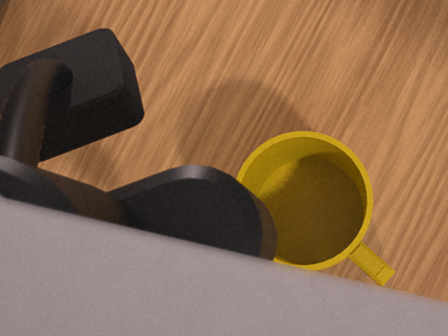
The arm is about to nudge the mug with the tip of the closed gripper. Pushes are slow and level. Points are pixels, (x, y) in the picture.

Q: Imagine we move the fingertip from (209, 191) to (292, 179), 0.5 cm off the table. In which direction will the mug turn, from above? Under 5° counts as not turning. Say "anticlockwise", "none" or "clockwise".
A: clockwise

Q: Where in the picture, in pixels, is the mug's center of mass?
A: (314, 214)

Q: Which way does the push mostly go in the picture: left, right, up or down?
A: right
